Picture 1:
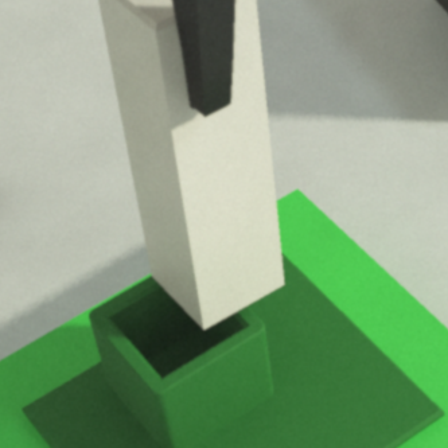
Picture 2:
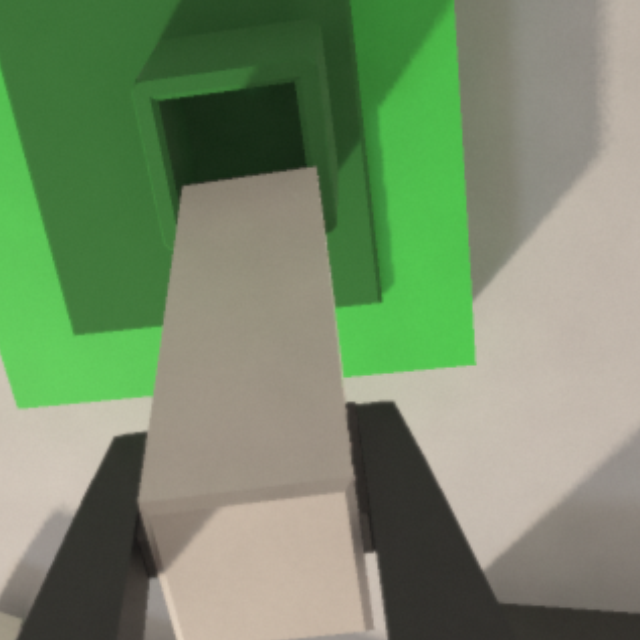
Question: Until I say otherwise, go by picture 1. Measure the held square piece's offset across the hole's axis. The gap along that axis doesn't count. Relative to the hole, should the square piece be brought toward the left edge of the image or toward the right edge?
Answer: It should be brought toward the left edge.

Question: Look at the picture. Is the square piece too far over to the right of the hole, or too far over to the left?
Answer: right

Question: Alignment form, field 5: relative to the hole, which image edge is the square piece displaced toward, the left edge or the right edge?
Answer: Right edge

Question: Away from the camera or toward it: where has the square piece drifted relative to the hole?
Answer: Away from it

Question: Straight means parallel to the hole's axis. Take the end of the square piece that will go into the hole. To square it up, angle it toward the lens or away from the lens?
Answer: Away from the lens

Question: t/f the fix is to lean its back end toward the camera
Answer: true
